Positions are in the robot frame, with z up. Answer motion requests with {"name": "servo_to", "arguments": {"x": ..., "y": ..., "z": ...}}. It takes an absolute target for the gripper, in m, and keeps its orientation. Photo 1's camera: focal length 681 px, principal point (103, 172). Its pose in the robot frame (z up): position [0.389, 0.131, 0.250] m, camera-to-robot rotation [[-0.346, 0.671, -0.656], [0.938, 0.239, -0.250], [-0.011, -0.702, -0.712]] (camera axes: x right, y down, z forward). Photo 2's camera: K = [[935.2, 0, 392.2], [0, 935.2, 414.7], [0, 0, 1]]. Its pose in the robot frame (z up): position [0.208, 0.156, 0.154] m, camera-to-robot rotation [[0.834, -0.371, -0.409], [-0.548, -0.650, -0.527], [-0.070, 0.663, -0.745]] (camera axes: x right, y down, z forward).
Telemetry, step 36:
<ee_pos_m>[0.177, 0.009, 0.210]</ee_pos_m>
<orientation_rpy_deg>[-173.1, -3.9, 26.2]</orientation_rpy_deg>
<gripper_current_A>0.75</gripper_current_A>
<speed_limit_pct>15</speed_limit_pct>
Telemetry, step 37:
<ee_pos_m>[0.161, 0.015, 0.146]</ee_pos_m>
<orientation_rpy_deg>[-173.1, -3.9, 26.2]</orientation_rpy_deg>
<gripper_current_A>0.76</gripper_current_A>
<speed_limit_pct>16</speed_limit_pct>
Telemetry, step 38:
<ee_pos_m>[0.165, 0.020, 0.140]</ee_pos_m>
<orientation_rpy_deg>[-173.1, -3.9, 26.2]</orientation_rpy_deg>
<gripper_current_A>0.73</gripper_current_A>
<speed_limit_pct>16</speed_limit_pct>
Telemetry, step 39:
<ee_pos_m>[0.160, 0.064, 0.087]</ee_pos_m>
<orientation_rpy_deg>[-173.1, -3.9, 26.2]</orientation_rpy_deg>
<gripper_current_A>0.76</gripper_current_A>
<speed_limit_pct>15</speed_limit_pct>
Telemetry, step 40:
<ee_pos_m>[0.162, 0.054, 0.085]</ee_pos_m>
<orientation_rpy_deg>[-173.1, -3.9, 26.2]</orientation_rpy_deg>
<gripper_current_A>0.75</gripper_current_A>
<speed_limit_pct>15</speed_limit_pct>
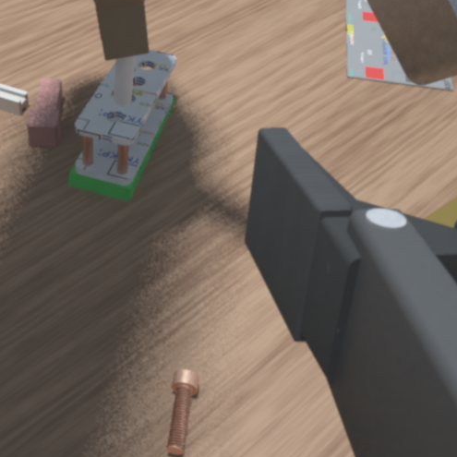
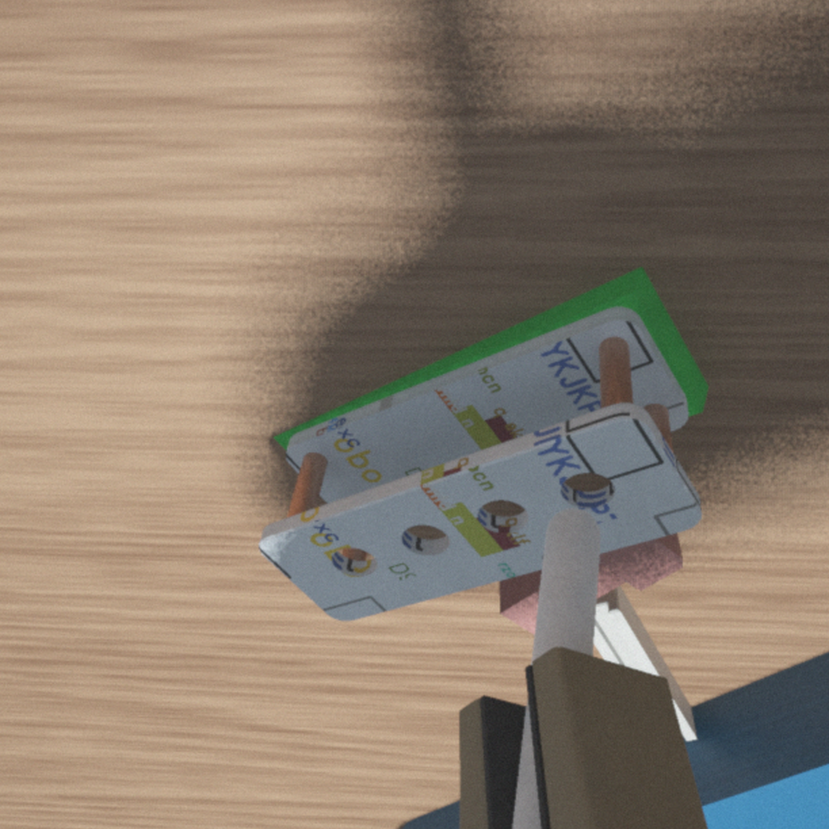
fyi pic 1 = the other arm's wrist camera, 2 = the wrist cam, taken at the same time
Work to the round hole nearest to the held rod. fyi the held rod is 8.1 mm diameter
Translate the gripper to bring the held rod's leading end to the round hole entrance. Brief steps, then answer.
Now at [0.162, 0.054, 0.085]
Move by [0.002, -0.002, -0.006]
x: 0.162 + 0.002 = 0.164
y: 0.054 - 0.002 = 0.052
z: 0.085 - 0.006 = 0.079
Final answer: {"name": "servo_to", "arguments": {"x": 0.164, "y": 0.052, "z": 0.079}}
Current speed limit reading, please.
15%
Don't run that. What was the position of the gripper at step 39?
[0.160, 0.064, 0.087]
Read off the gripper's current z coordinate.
0.085
